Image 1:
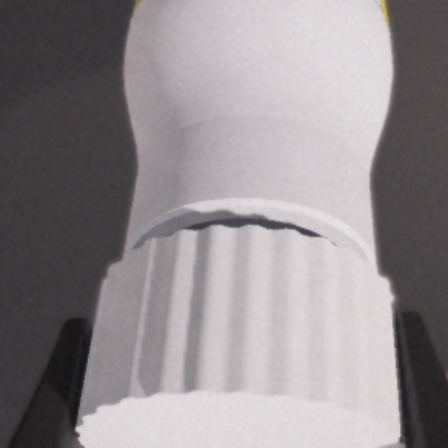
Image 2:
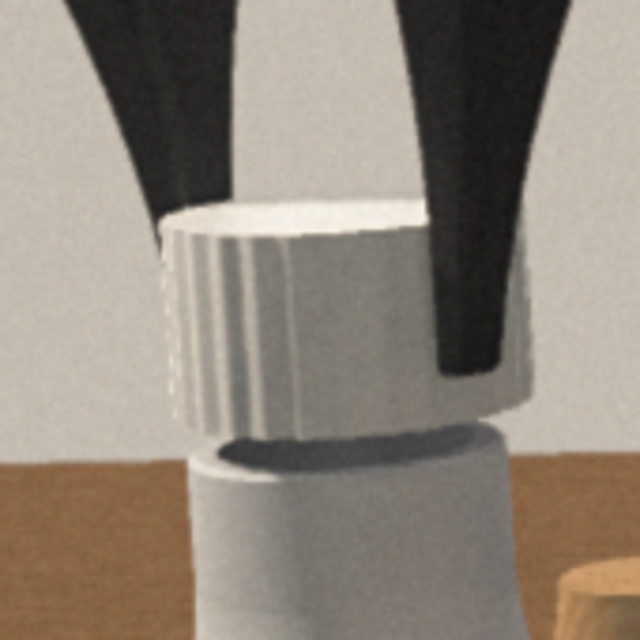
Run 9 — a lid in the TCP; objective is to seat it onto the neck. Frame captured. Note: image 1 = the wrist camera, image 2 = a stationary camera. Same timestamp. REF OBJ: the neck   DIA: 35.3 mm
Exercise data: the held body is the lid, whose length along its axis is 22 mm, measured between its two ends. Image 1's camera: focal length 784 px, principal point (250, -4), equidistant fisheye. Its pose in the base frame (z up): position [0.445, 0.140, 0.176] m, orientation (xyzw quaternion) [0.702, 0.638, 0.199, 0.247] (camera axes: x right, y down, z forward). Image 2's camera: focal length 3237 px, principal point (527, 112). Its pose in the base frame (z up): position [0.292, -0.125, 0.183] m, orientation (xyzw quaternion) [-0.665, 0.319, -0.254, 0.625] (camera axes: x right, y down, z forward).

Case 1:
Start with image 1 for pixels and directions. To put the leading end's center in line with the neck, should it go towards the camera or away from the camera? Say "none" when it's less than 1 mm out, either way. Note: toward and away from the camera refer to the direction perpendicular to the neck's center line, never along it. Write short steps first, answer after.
Image 1: leading end at (246, 309), neck at (249, 279)
Image 2: leading end at (354, 403), neck at (347, 442)
Let g be the gap along the axis, d the offset away from image 1's camera, and s the offset to the right in image 1
s ≈ -0.1 mm
In image 1 it looks 4.3 mm out along the axis: 0.84 g + 0.54 d = 4.3
In image 2 it looks 1.2 mm across the axis (right is positive): 0.8 d - 0.59 s = 1.2
Solving: g = 4.2 mm, d = 1.4 mm
=> towards
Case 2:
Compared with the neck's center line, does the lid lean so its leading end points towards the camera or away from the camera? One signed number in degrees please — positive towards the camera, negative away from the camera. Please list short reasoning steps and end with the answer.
Leading end at (246, 309)
10 mm back along its center line: (243, 374)
If it were straight, that would be at (243, 374)
The difference has a component of 0.1 px towards the camera
At about 3.2 px/mm, that's 0.1 / 3.2 = 0.0 mm
Its tail end leans asin(0.0 / 10) = 0° that way
=> 0
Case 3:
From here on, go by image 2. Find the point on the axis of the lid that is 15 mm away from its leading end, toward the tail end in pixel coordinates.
(346, 268)
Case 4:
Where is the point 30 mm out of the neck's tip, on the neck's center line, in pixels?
(329, 172)
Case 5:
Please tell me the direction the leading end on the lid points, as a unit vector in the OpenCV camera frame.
[0.06, 0.99, 0.09]
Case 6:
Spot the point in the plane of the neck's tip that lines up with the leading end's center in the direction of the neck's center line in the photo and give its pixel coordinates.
(357, 440)
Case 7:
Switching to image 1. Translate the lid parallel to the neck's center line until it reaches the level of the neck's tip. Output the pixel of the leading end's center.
(247, 284)
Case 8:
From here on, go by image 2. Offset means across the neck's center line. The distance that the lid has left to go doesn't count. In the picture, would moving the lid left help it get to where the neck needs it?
Yes
